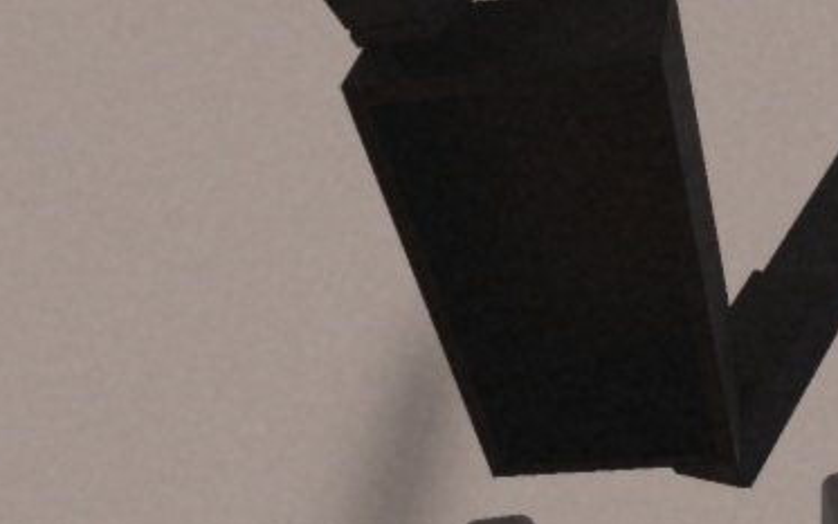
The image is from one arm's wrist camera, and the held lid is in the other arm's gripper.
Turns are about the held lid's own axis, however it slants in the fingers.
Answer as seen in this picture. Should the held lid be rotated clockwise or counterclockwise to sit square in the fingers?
counterclockwise

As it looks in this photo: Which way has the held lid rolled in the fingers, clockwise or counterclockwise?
clockwise

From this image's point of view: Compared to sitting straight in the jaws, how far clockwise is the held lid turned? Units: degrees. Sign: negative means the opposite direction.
18
